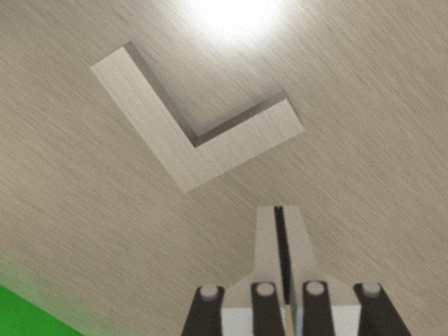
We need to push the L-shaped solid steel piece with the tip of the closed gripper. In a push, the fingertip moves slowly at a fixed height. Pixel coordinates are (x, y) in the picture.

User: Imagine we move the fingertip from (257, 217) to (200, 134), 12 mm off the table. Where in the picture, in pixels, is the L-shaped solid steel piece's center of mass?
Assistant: (195, 125)

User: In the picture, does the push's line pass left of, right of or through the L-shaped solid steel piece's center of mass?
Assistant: Through it

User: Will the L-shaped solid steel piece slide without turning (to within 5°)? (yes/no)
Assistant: yes
